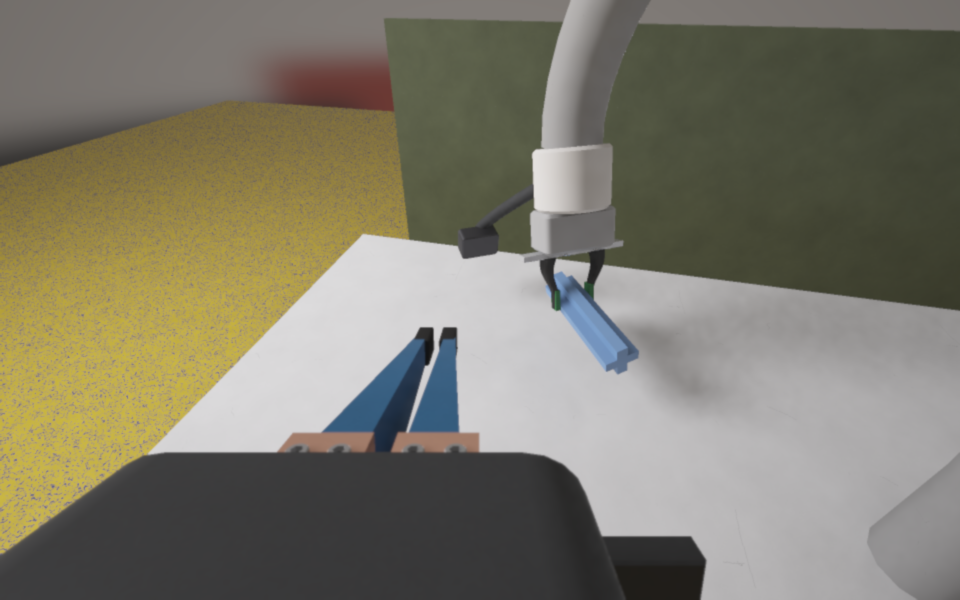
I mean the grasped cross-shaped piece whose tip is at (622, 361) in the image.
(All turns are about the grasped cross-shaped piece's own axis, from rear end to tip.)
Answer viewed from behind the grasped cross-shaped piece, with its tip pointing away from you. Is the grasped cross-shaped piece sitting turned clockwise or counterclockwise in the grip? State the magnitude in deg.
clockwise, 15 degrees

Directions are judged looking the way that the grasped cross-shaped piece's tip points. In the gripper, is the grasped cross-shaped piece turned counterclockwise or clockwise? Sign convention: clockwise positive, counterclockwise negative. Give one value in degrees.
15
